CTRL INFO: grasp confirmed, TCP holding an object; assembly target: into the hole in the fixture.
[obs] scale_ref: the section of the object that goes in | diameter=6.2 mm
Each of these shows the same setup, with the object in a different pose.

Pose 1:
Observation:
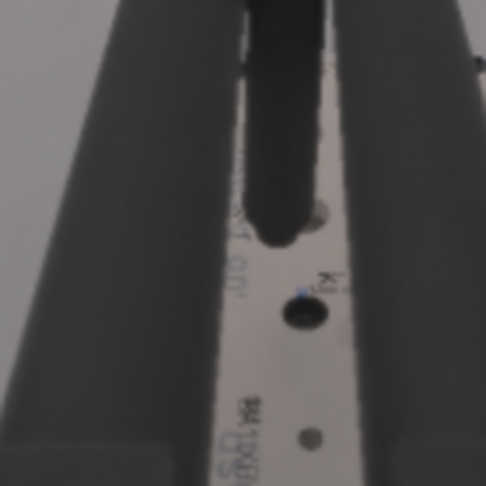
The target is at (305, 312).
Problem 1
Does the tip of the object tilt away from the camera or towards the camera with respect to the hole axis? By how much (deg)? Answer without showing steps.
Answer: 7° away
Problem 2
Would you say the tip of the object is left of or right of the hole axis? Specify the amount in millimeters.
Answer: 3.7 mm left

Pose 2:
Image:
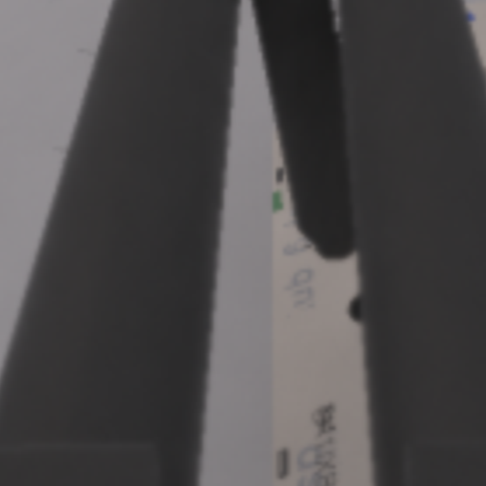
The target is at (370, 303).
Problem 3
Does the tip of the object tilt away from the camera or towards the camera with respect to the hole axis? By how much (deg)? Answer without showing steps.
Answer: 7° away
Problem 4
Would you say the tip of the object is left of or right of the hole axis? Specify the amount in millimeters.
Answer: 0.3 mm left

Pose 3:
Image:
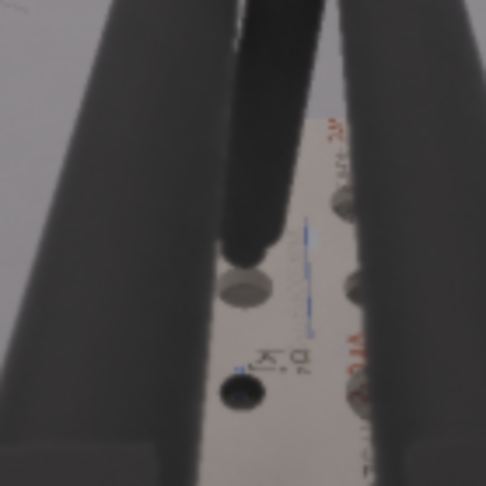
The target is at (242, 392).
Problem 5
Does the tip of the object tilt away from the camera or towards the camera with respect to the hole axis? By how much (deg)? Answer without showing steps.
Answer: 0°
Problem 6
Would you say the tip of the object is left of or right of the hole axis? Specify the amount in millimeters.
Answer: 0.6 mm left

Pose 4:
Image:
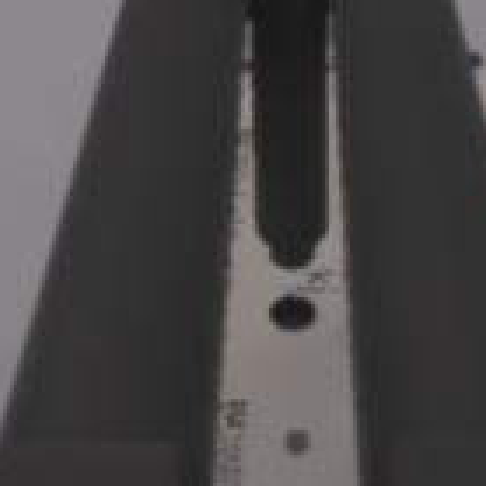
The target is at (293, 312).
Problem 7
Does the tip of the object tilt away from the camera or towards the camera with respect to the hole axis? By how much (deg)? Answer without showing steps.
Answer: 0°
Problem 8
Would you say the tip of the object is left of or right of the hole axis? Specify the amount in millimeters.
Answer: 0.0 mm

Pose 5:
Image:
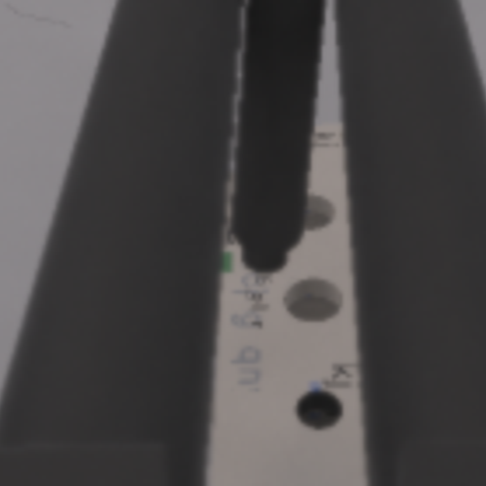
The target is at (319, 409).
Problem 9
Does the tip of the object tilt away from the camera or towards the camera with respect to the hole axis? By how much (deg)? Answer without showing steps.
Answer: 1° towards
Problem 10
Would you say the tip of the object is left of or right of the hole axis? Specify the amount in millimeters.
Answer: 7.1 mm left
